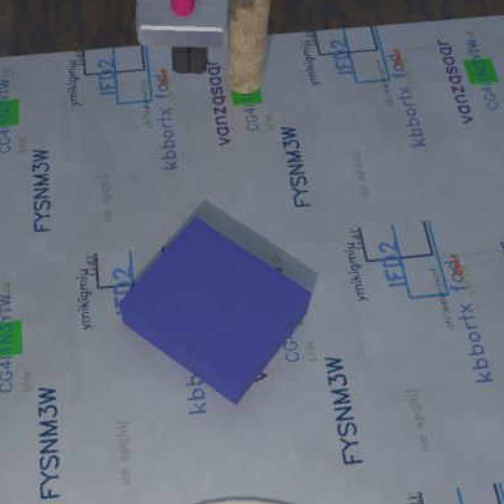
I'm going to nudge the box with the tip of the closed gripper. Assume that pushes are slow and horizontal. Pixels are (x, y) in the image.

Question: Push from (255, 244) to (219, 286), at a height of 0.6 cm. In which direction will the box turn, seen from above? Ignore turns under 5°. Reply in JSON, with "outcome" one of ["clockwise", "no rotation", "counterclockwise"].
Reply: {"outcome": "counterclockwise"}
